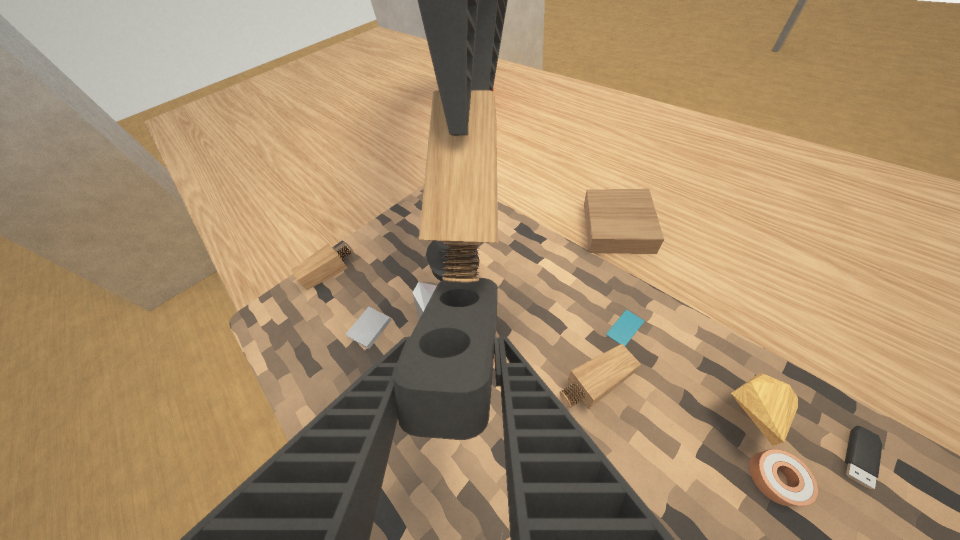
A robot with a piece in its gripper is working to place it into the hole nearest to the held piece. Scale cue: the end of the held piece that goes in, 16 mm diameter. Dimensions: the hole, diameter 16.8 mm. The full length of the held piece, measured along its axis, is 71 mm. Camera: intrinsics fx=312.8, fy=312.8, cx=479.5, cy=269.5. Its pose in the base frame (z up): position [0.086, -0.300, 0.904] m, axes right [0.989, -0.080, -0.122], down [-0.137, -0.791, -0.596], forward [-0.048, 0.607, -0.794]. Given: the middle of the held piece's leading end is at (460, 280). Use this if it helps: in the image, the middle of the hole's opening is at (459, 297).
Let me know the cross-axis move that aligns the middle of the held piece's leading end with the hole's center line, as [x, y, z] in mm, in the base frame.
[-0.6, -1.6, 1.0]
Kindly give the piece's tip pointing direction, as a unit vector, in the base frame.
[-0.18, -0.74, -0.65]
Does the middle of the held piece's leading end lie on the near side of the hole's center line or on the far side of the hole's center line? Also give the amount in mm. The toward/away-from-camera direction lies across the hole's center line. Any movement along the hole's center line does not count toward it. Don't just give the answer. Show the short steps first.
Tip at (460, 280), hole at (459, 297)
Gap along the axis ≈ 7.2 mm
Pushed straight in, it lands at (461, 295)
Its miss has a component of 1.9 px to the far side
Scale that way ≈ 1.06 px/mm
Offset = 1.9 / 1.06 = 1.8 mm
So: far side, 1.8 mm
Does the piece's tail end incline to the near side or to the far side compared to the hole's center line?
far side
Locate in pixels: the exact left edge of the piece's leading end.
(443, 279)
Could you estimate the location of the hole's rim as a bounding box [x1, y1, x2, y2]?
[439, 289, 479, 307]
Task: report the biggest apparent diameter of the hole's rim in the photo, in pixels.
40 px
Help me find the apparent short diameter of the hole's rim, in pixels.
18 px
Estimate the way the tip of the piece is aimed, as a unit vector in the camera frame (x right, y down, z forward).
[-0.04, 1.00, 0.08]
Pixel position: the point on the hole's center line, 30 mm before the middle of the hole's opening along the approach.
(458, 228)
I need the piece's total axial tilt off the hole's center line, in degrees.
17 degrees
